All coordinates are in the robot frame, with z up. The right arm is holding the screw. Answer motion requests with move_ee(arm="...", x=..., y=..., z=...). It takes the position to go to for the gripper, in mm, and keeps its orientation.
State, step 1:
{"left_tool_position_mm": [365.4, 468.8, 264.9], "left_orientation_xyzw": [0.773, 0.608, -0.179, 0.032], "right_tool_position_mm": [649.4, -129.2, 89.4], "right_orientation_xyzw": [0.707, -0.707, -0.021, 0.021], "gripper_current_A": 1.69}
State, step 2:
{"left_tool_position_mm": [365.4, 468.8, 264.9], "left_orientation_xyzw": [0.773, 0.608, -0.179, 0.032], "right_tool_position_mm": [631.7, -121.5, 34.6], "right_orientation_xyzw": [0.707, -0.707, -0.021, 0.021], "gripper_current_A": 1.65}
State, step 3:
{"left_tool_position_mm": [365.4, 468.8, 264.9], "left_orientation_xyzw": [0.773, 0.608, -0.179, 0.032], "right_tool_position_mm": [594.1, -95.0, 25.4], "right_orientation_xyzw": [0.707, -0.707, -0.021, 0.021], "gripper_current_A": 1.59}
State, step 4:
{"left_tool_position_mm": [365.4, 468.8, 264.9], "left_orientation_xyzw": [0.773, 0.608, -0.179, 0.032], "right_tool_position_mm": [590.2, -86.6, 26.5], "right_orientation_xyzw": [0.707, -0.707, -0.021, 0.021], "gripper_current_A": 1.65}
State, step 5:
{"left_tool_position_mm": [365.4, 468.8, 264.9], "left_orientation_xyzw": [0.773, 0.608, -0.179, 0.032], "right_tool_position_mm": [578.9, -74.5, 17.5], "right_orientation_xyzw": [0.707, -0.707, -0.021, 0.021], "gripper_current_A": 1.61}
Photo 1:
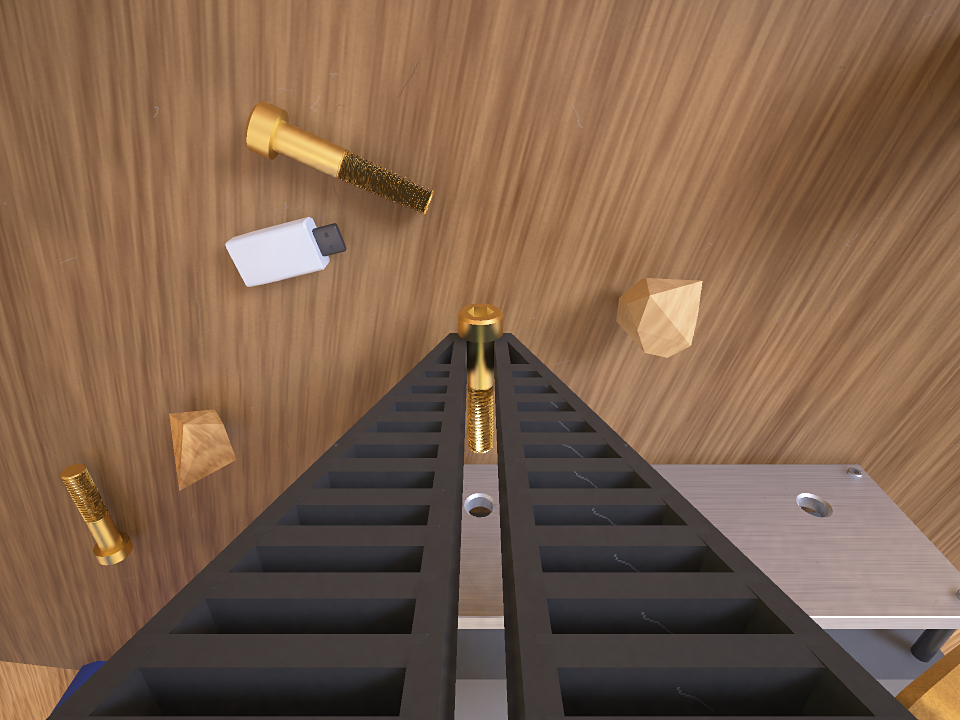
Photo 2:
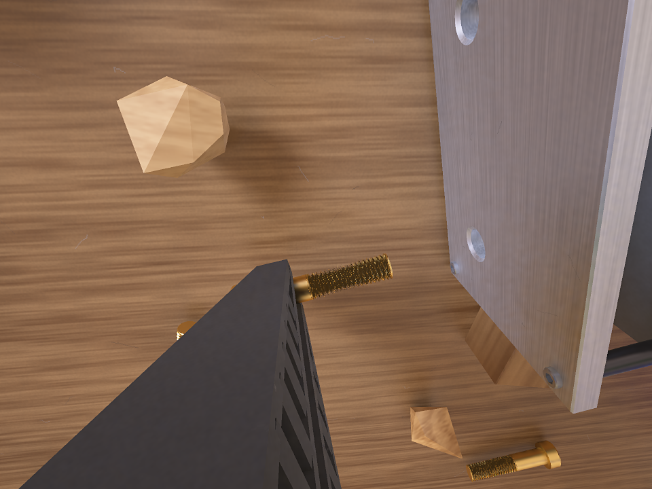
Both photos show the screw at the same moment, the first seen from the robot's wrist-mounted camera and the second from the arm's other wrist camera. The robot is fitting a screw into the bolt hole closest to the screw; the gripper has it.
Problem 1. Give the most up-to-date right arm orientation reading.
[0.707, -0.707, -0.021, 0.021]
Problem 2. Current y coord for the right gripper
-74.5
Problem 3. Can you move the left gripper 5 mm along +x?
move_ee(arm="left", x=370.4, y=468.8, z=264.9)
